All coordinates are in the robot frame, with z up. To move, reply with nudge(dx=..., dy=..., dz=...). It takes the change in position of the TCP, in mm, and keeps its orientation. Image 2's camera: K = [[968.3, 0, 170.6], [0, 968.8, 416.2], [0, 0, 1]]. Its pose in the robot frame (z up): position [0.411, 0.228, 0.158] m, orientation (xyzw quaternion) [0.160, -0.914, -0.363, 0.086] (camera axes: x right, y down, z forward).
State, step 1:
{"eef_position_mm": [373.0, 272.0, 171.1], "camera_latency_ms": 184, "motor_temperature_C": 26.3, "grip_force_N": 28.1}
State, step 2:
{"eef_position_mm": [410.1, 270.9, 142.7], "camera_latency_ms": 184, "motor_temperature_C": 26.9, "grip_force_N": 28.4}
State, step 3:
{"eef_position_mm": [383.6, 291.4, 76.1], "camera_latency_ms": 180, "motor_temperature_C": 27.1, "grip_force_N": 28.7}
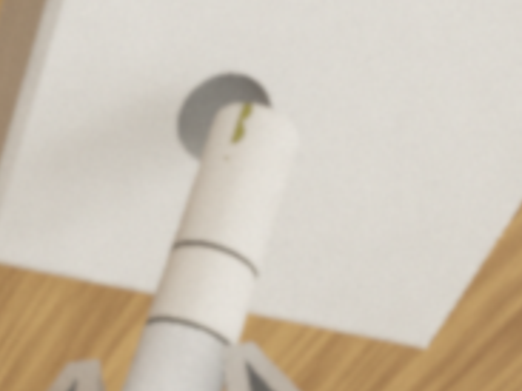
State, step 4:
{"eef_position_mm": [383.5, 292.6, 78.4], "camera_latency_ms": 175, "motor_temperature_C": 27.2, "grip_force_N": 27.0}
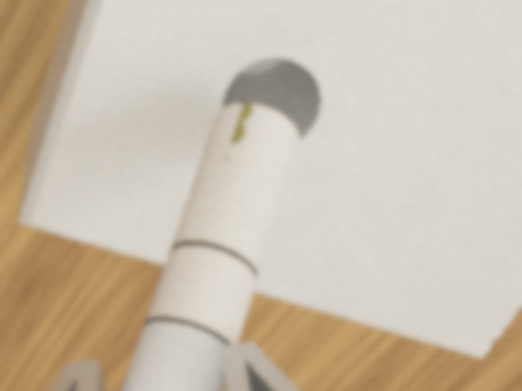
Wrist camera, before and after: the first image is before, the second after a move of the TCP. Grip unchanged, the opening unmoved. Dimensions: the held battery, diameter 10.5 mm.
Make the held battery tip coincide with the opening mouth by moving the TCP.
nudge(dx=-2.0, dy=-1.2, dz=-5.1)
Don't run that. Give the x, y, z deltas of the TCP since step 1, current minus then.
[10.5, 20.6, -92.7]
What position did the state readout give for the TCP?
[383.5, 292.6, 78.4]
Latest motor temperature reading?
27.2 C
